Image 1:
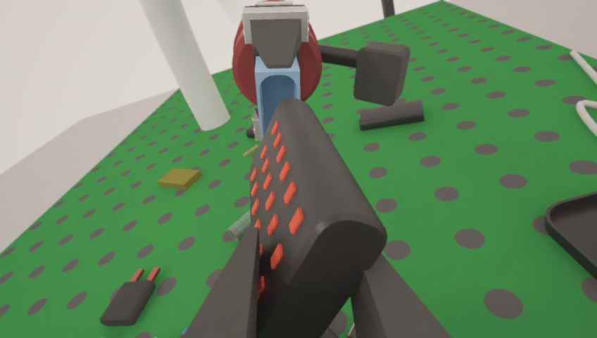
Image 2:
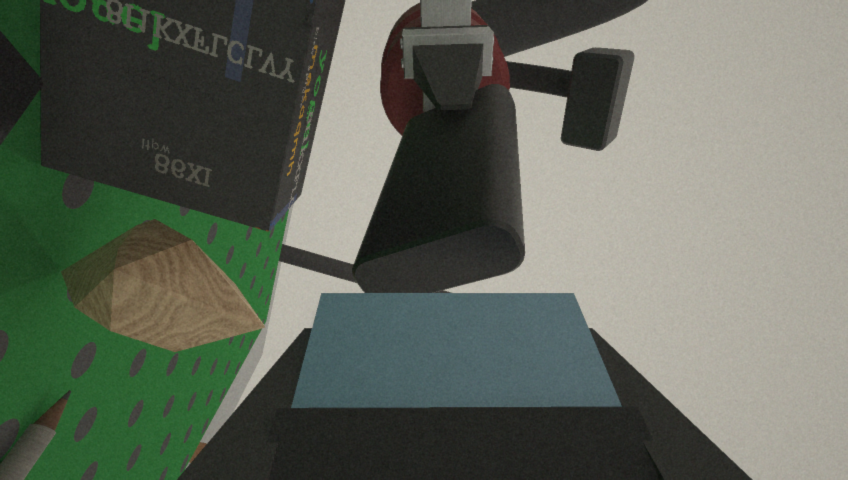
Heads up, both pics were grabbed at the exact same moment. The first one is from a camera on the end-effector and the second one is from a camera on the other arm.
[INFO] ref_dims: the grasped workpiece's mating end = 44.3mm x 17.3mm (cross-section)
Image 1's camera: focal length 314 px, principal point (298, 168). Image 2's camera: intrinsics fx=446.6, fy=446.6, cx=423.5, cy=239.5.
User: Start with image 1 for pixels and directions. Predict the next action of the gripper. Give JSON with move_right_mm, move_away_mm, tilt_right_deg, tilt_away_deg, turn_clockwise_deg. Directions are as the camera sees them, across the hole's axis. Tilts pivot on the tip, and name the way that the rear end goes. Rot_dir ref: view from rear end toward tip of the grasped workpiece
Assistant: {"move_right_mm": 0.6, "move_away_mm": -1.9, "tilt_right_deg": -4, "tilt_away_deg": 8, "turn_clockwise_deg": -27}
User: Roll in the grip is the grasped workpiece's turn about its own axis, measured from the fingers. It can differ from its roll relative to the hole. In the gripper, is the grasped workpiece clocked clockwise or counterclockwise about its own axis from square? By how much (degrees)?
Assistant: clockwise, 24°
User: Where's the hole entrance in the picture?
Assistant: (279, 118)
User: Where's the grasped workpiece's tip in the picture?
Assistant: (280, 143)
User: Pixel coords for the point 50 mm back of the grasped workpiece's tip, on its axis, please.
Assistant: (294, 203)
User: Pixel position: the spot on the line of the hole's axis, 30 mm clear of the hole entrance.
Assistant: (281, 149)
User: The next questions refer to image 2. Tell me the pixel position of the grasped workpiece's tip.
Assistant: (433, 268)
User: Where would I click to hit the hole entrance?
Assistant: (445, 331)
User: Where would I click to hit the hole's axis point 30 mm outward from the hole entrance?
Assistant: (440, 245)
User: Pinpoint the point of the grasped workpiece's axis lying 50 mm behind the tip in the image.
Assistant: (451, 166)
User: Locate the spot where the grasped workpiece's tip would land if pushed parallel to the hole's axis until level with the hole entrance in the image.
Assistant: (436, 333)
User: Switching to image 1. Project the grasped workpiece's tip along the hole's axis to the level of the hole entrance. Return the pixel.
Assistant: (278, 121)
